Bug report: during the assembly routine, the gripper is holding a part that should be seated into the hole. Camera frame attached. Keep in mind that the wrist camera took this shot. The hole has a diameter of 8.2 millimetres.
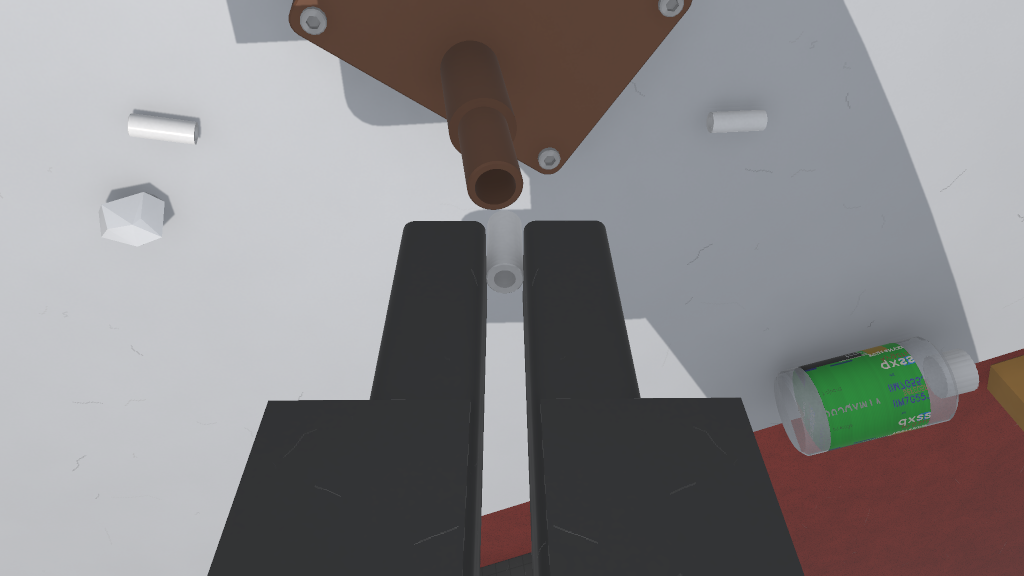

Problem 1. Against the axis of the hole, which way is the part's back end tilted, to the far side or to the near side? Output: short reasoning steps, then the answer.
Tip at (504, 225)
10 mm back along its center line: (504, 256)
If it were straight, that would be at (511, 258)
The difference has a component of 2.7 px to the near side
At about 4.67 px/mm, that's 2.7 / 4.67 = 0.6 mm
Its back end leans asin(0.6 / 10) = 3° that way, so its tip points to the far side
=> near side
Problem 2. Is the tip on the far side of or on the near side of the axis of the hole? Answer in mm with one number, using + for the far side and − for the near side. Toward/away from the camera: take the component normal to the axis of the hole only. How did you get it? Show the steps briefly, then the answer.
Tip at (504, 225), hole at (495, 187)
Gap along the axis ≈ 15.0 mm
Pushed straight in, it lands at (495, 181)
Its miss has a component of 5.0 px to the near side
Scale that way ≈ 4.36 px/mm
Offset = 5.0 / 4.36 = 1.1 mm
=> -1.1
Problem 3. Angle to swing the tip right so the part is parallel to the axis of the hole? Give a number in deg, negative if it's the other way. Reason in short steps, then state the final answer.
Tip at (504, 225)
10 mm back along its center line: (504, 256)
If it were straight, that would be at (511, 258)
The difference has a component of 6.6 px left
At about 5.88 px/mm, that's 6.6 / 5.88 = 1.1 mm
Its back end leans asin(1.1 / 10) = 6° that way, so its tip points right
=> -6
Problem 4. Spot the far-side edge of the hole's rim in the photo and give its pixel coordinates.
(499, 204)
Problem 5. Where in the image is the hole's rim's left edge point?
(475, 191)
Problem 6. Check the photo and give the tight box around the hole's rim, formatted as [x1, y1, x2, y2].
[474, 168, 516, 204]
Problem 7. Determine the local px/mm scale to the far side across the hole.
4.3
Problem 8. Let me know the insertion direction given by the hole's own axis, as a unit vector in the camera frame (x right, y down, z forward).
[-0.13, -0.63, 0.77]
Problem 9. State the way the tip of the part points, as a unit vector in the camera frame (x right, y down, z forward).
[-0.01, -0.60, 0.80]
